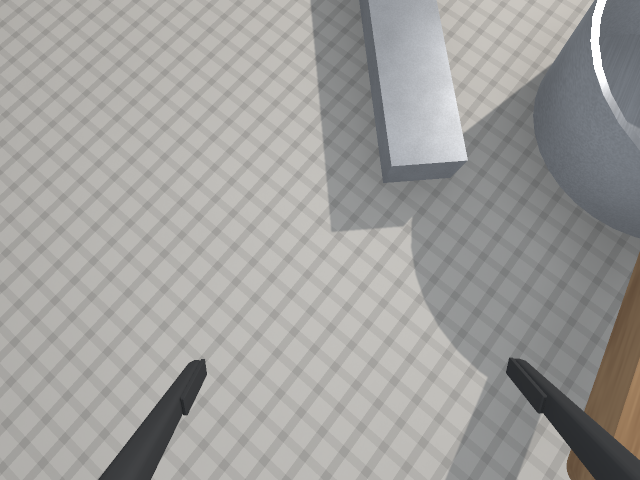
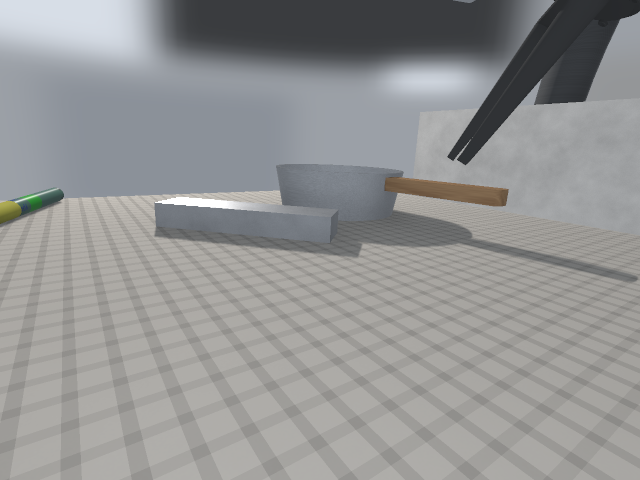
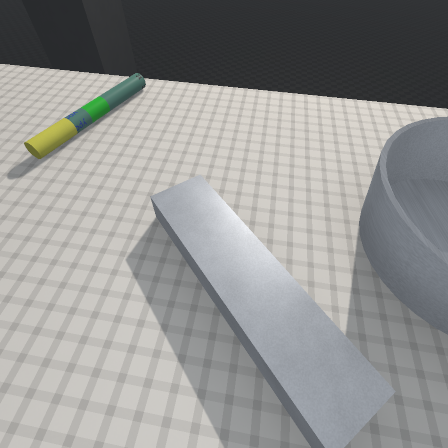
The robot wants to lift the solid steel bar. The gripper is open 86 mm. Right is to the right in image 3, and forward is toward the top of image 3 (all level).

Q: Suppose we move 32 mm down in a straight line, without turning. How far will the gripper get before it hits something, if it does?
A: All the way
